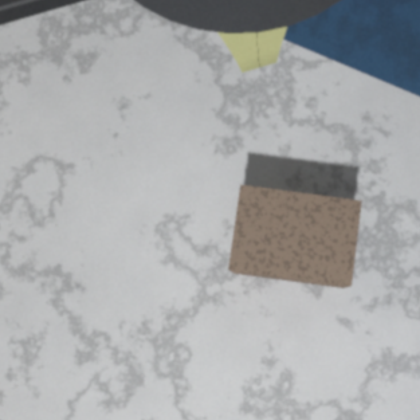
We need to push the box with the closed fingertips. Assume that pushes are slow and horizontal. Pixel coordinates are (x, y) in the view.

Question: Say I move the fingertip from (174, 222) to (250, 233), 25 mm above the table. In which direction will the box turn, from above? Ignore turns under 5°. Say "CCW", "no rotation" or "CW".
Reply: no rotation
